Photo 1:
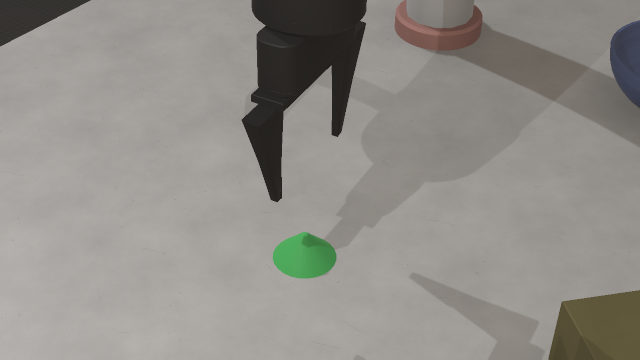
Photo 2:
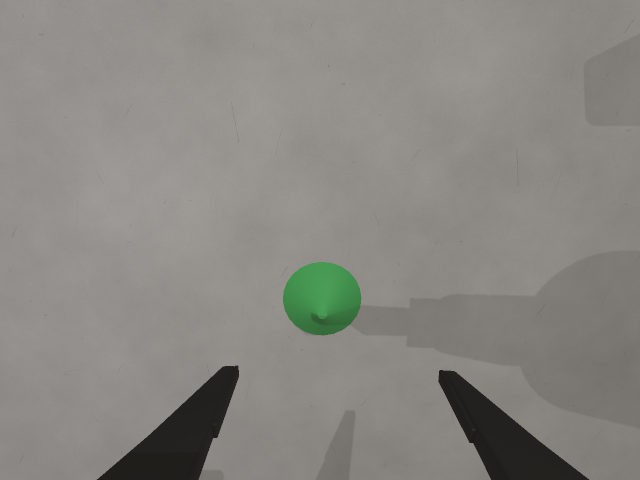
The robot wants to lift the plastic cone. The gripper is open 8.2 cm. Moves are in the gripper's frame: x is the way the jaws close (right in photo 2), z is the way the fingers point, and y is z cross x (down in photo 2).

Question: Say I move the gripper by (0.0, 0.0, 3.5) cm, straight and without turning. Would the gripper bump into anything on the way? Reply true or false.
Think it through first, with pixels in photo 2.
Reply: Path of the gripper's tip: (338, 373) to (335, 332)
Height above the table: 8.2 cm to 4.7 cm
Nothing is in the way.
Answer: false

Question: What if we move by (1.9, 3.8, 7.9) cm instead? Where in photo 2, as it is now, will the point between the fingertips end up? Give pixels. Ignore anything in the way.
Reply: (361, 356)

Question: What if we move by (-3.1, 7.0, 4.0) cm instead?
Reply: (275, 443)

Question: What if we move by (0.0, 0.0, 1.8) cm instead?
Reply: (337, 350)

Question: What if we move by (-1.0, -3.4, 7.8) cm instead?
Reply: (317, 245)

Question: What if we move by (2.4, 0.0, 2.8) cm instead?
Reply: (386, 341)

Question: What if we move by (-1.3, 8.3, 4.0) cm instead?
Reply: (306, 464)

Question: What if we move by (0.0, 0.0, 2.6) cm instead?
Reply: (336, 341)
